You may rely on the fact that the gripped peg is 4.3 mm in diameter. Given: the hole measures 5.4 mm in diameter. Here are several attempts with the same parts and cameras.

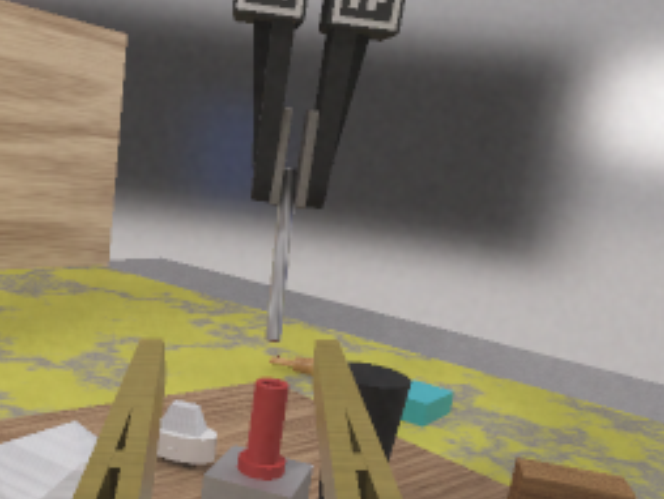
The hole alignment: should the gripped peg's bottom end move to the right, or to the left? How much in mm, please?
right, 1.4 mm
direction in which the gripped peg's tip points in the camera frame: [-0.10, 1.00, 0.02]
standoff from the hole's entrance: 11.1 mm

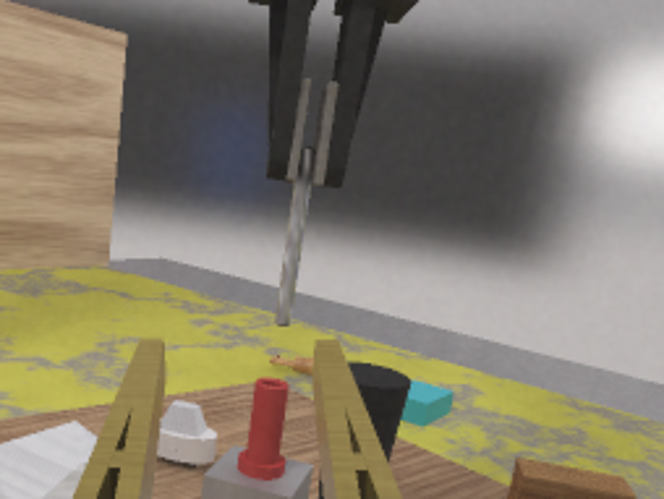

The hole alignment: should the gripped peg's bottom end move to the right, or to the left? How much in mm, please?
left, 0.5 mm
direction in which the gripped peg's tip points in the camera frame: [-0.13, 0.97, 0.18]
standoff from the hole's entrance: 16.2 mm

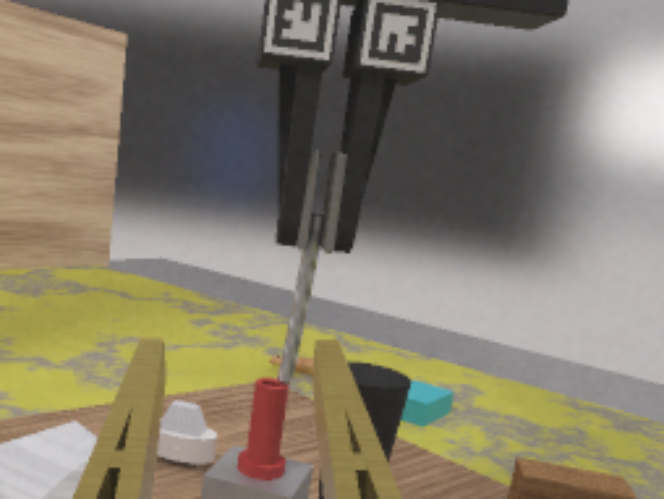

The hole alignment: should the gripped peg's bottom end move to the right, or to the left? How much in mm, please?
left, 3.2 mm
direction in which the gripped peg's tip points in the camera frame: [-0.18, 0.96, 0.22]
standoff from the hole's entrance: 0.2 mm

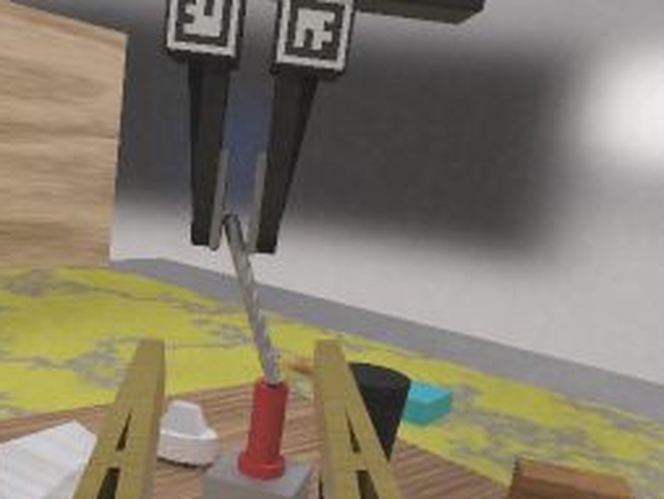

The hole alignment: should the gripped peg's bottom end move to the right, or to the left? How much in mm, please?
left, 0.6 mm
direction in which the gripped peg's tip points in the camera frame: [0.26, 0.94, 0.23]
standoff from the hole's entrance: 0.7 mm

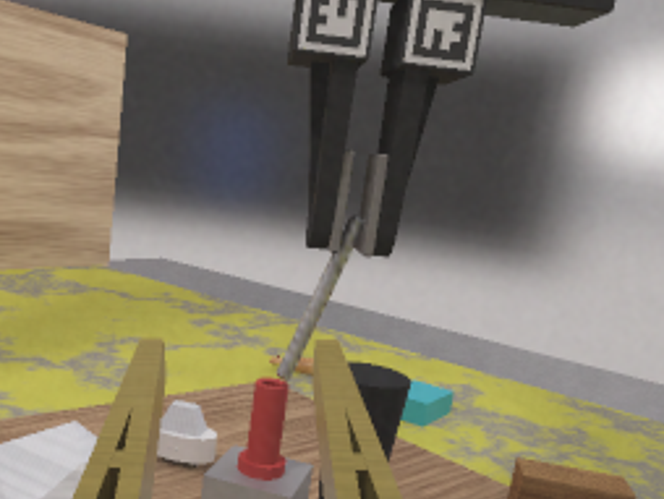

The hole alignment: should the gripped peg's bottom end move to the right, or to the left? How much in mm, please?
left, 2.5 mm
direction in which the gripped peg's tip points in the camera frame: [-0.39, 0.87, 0.29]
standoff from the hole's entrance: 2.6 mm

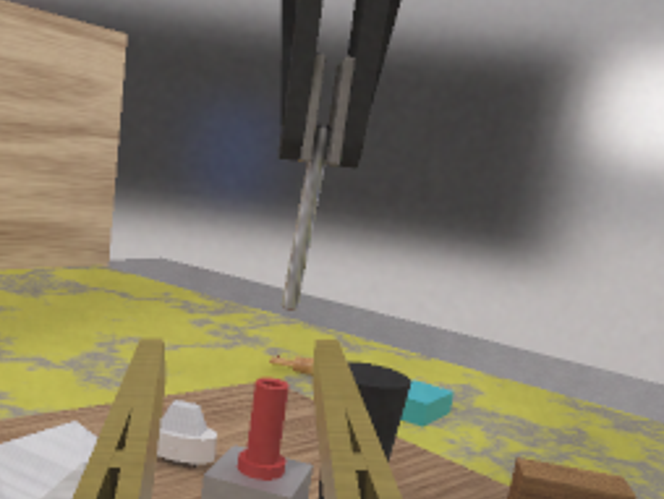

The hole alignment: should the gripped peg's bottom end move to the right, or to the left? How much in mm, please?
left, 1.7 mm
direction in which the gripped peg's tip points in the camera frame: [-0.17, 0.95, 0.25]
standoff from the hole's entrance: 21.5 mm

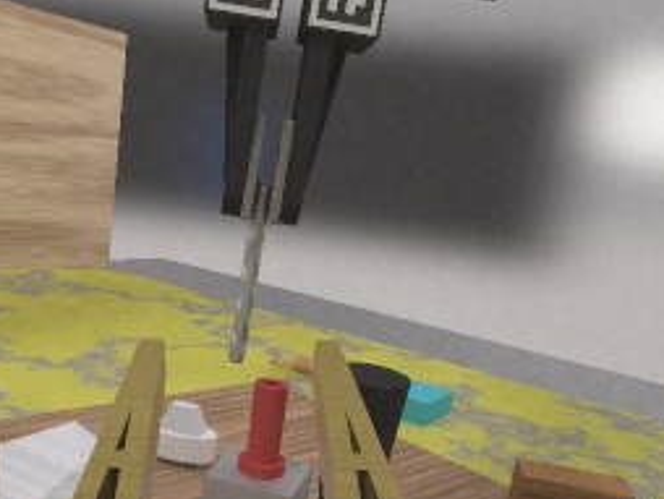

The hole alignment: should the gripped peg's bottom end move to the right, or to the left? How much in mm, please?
right, 10.4 mm
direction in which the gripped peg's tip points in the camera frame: [-0.16, 0.96, 0.22]
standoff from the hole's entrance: 6.3 mm

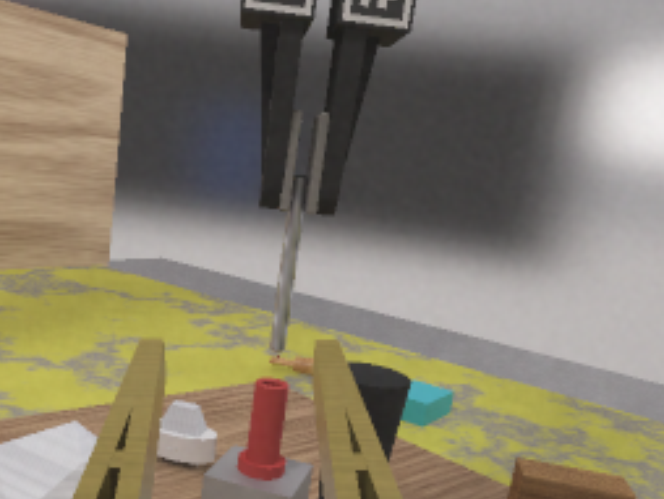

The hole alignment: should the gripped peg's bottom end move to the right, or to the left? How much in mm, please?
0.0 mm
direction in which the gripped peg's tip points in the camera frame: [-0.12, 0.97, 0.23]
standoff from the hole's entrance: 9.0 mm
